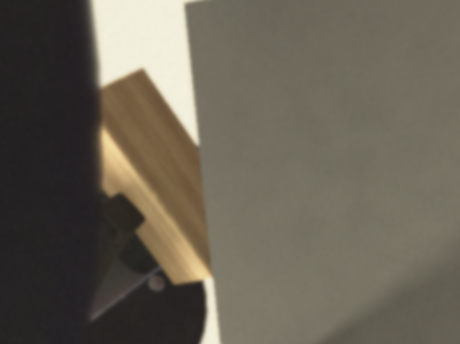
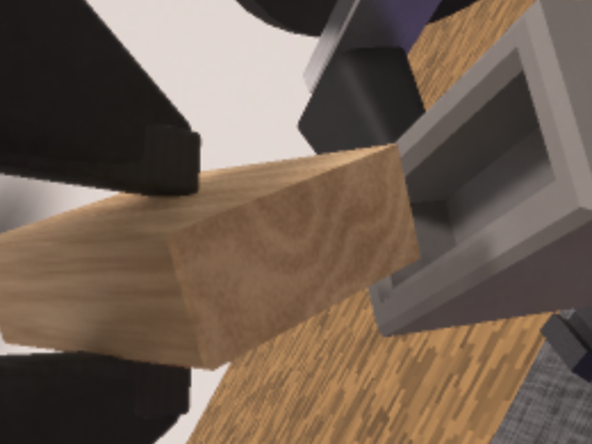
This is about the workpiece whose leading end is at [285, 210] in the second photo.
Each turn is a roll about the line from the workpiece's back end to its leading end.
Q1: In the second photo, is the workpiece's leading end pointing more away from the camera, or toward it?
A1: away

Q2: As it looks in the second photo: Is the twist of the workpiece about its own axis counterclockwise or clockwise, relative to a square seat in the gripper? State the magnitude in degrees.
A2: 2° counterclockwise

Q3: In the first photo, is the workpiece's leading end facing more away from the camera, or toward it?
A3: toward

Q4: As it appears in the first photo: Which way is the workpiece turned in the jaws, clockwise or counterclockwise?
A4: clockwise
